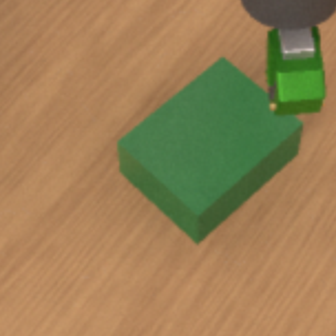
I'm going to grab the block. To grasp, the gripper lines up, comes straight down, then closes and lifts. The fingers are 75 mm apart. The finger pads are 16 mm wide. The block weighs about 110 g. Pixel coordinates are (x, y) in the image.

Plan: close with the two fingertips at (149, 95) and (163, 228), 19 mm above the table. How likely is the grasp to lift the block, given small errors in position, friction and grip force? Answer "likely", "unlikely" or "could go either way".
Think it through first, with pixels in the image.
Way in: clear.
The fingers overlap it by 13 mm from their tips.
They meet a corner or a slope.
That's too steep for friction to hold.
Answer: unlikely
